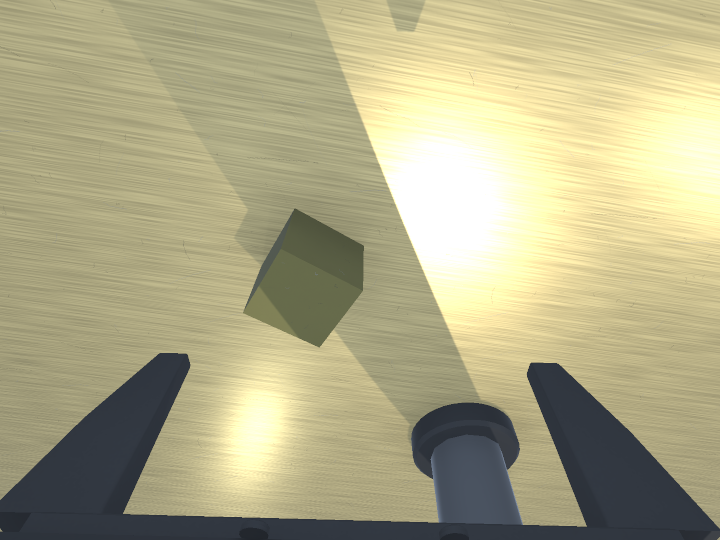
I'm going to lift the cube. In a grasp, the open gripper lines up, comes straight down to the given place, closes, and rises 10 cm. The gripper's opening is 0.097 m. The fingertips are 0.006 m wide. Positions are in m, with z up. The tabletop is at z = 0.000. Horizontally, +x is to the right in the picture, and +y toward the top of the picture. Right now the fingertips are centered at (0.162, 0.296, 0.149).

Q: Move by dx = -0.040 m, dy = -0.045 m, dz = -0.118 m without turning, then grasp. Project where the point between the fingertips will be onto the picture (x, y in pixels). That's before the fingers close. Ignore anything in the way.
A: (294, 270)

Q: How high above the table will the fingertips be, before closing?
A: 0.030 m

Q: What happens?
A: It's held firmly, and lifts cleanly.

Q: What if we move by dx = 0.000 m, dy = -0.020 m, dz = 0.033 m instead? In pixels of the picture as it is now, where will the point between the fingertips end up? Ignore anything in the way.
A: (356, 521)

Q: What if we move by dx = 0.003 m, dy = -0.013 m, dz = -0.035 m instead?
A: (367, 320)

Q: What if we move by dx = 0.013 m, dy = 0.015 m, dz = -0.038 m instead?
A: (397, 252)

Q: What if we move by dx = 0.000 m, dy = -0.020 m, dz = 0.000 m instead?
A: (358, 410)
